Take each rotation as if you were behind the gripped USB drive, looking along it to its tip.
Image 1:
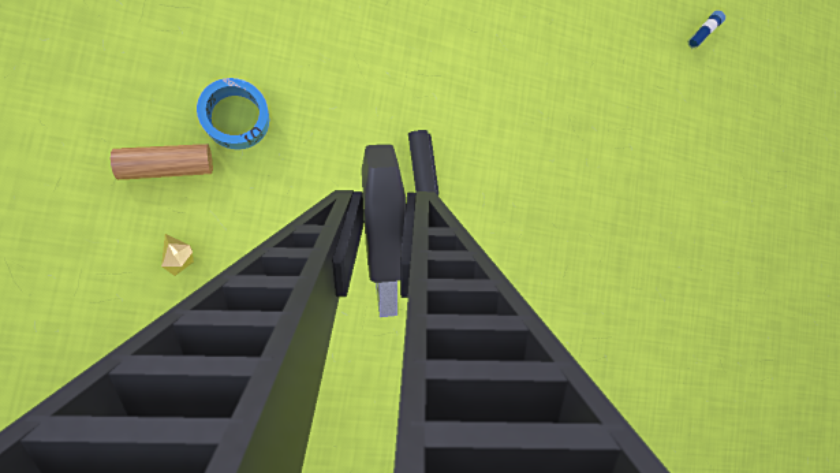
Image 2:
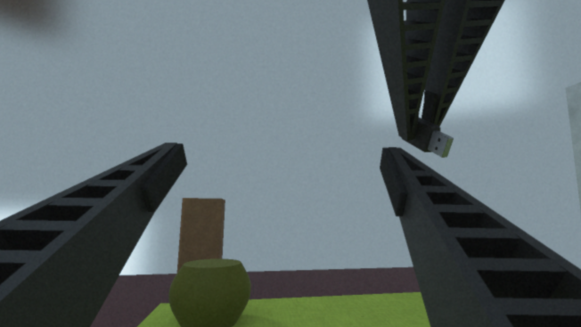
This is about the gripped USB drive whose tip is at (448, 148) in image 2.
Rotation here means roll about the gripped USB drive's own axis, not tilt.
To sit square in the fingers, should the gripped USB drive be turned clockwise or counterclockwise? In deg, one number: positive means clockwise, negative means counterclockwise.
+10.3
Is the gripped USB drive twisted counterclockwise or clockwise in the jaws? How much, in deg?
counterclockwise, 10.3°
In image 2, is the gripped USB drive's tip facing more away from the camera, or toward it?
toward
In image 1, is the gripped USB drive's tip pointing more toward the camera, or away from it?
away
